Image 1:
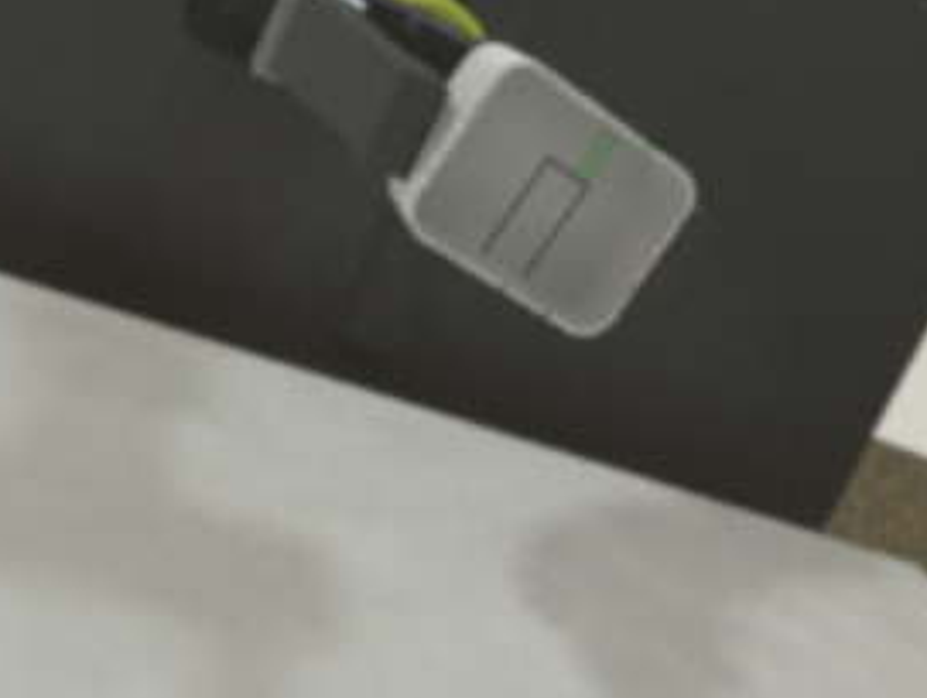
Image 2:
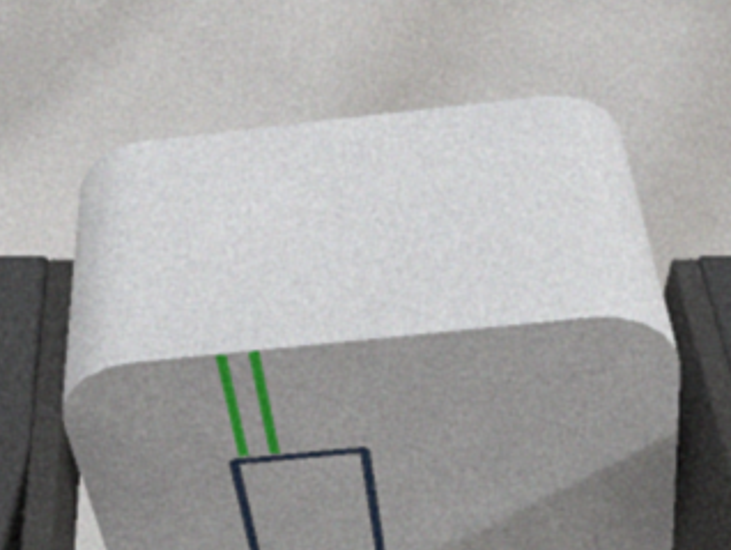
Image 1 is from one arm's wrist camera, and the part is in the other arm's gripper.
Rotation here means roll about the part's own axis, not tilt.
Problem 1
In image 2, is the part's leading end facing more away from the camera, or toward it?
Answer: away
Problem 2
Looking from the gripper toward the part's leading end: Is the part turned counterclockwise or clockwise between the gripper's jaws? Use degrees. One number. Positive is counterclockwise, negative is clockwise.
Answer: 9
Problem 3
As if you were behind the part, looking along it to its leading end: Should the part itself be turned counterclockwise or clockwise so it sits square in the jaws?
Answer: clockwise
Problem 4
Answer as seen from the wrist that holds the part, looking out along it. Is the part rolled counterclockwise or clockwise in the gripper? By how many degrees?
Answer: counterclockwise, 9 deg
